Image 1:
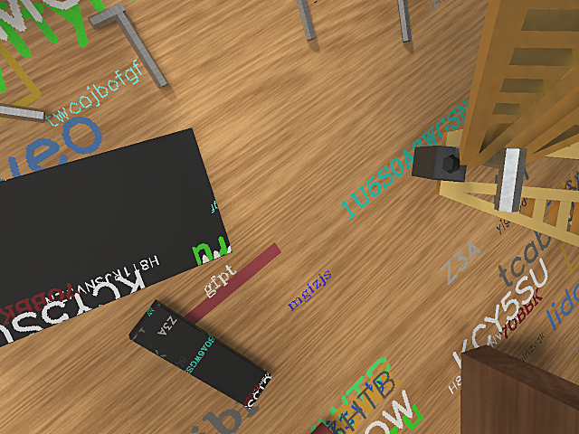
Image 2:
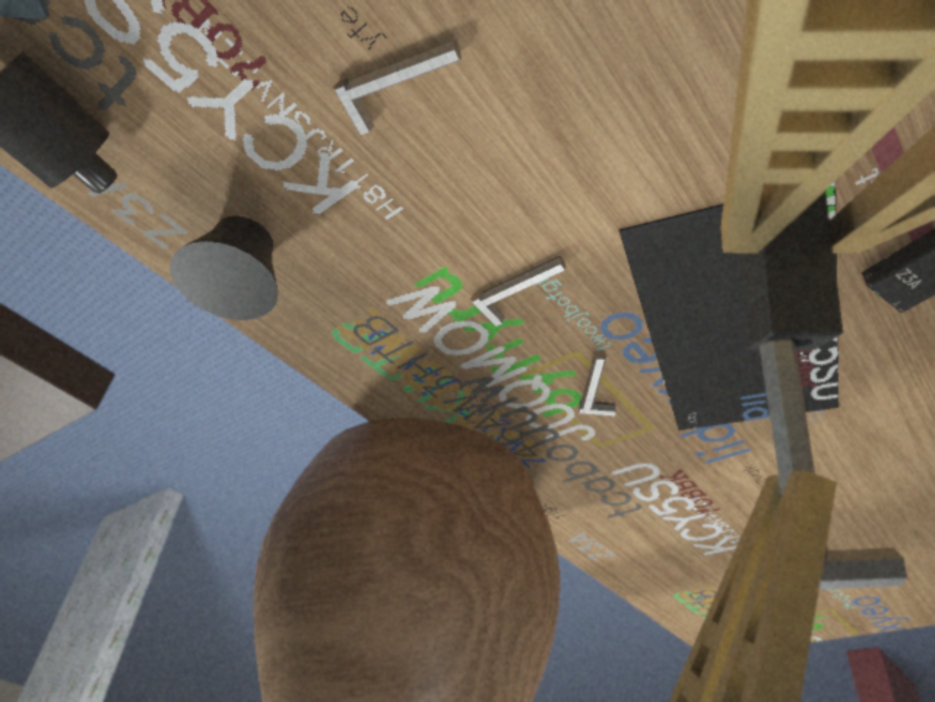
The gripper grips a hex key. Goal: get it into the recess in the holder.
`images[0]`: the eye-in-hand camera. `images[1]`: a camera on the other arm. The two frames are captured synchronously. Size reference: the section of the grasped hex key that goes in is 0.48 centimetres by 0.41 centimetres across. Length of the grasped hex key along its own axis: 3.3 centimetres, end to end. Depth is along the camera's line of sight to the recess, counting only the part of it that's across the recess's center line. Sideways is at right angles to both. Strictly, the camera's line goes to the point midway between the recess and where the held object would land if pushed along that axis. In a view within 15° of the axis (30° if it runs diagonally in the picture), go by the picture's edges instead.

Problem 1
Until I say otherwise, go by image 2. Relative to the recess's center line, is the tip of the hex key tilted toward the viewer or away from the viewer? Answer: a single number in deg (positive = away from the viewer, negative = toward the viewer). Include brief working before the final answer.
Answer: If it were straight, the hex key would be seen about 76° from end-on
It's seen about 79° from end-on
Its back end leans 79 - 76 = 3° away from the viewer, so its tip points toward the viewer
Answer: -3
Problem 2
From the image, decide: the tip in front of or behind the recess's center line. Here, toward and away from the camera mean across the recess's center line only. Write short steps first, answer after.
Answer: Image 2: tip at (776, 342), recess at (794, 343)
Image 1: tip at (462, 152), recess at (451, 164)
Let g be the gap along the axis, d the offset away from image 2's camera, and s the offset to the right in image 2
s ≈ -2.2 mm
In image 2 it looks -0.4 mm out along the axis: 0.97 g + 0.24 d = -0.4
In image 1 it looks 2.5 mm out along the axis: 0.33 g - 0.87 d + 0.35 s = 2.5
Solving: g = 0.5 mm, d = -3.6 mm
Answer: in front
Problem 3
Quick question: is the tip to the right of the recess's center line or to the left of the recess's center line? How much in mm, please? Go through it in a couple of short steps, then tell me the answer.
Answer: Tip at (776, 342), recess at (794, 343)
Gap along the axis ≈ 0.5 mm
Pushed straight in, it lands at (776, 338)
Its miss has a component of 17.2 px to the left
Scale that way ≈ 7.84 px/mm
Offset = 17.2 / 7.84 = 2.2 mm
Answer: 2.2 mm left
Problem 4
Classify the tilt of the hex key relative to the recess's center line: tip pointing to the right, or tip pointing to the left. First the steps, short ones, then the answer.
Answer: Tip at (776, 342)
10 mm back along its center line: (787, 413)
If it were straight, that would be at (783, 413)
The difference has a component of 3.8 px to the right
At about 8.12 px/mm, that's 3.8 / 8.12 = 0.5 mm
Its back end leans asin(0.5 / 10) = 3° that way, so its tip points to the left
Answer: left
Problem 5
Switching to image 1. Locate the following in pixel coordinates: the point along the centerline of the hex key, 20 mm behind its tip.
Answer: (492, 156)
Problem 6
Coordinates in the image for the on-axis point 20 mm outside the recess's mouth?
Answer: (481, 165)
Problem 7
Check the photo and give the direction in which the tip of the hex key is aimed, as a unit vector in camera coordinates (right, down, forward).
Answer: [0.06, -0.20, 0.98]
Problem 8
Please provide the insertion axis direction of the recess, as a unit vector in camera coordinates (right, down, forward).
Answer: [0.03, -0.14, 0.99]
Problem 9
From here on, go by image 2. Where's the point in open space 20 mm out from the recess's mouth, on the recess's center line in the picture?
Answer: (809, 486)
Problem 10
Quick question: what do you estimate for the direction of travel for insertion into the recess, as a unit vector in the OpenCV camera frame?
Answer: [0.01, -0.97, 0.24]
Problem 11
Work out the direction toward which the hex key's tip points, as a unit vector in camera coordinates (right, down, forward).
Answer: [-0.05, -0.97, 0.22]
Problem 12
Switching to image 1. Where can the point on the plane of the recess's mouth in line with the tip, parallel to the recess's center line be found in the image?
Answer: (461, 152)
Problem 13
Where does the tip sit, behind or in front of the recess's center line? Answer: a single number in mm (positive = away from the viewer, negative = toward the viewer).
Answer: 2.6
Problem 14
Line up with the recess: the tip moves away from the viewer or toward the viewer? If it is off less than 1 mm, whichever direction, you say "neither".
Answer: toward
